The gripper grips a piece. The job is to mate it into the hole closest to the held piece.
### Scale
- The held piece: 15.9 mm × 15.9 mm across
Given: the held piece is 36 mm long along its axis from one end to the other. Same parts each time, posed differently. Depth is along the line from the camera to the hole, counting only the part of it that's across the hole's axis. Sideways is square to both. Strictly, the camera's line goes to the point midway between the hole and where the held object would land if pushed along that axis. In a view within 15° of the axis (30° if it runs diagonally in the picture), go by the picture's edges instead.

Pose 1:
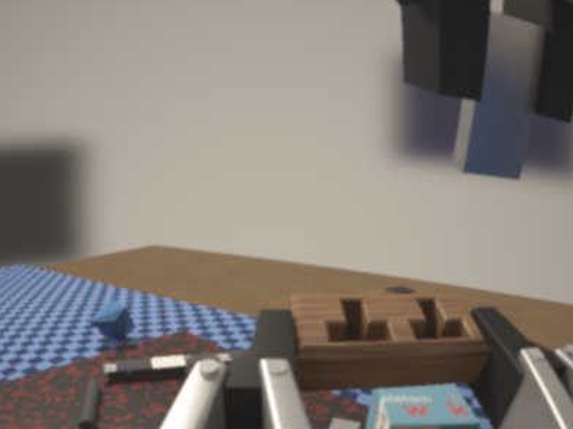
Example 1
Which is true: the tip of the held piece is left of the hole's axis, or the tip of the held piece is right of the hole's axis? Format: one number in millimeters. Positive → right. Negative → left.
0.0
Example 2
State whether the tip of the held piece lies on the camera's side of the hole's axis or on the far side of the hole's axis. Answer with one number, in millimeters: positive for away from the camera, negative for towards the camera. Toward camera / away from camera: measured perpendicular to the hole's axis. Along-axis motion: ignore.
0.0
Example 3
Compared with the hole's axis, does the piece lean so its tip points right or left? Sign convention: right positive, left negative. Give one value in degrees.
0
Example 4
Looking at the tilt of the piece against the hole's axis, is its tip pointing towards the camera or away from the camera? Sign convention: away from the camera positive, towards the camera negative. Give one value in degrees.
0
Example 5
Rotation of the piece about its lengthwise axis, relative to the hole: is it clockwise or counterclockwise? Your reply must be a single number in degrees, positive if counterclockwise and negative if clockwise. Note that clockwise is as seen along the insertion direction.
0

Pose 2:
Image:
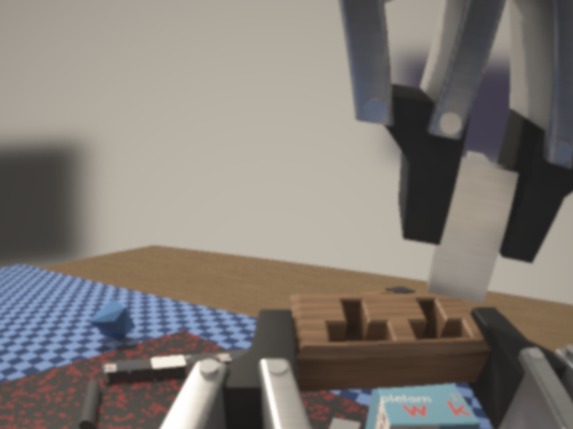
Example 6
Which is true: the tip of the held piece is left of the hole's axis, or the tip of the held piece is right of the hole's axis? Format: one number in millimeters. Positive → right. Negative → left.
+1.9
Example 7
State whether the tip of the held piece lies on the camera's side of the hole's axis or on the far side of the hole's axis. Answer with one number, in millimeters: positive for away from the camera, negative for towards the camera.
+1.7
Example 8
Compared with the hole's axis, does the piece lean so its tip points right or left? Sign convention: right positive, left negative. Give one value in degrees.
+2
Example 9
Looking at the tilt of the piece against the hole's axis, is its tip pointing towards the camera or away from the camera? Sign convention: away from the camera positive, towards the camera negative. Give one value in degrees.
-2
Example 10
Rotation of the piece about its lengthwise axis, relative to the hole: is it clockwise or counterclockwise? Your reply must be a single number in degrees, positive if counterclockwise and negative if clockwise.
-19

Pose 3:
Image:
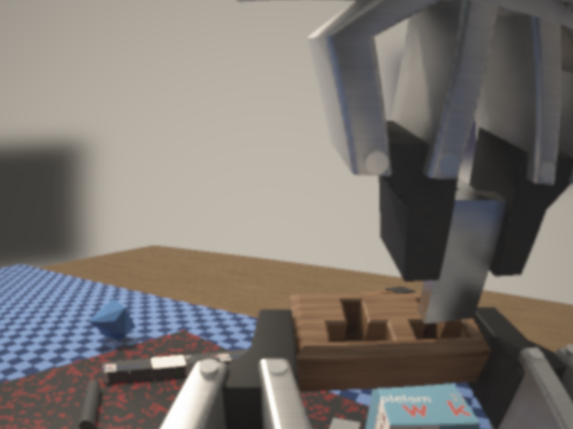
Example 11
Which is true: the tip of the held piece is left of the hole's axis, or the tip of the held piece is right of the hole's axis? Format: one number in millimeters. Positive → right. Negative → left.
-0.2
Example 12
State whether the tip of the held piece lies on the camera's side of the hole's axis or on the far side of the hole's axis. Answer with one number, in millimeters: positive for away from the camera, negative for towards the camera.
+0.3
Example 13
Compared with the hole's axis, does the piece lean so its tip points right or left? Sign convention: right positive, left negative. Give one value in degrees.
+2
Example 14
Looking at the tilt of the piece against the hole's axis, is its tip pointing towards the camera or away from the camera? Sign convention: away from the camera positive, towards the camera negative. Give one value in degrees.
+2
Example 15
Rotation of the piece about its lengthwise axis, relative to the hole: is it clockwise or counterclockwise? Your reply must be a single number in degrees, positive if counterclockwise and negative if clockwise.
+2

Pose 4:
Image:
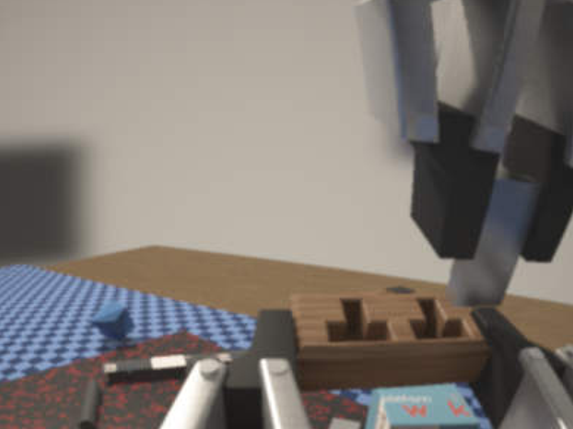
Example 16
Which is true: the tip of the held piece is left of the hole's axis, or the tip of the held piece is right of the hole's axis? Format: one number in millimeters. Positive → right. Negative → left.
+6.0
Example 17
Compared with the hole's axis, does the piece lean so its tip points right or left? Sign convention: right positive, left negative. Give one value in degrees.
0
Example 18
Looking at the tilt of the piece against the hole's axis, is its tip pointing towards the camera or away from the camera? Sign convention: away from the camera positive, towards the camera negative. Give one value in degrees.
0
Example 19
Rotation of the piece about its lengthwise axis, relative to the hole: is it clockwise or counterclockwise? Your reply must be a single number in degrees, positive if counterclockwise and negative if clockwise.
0
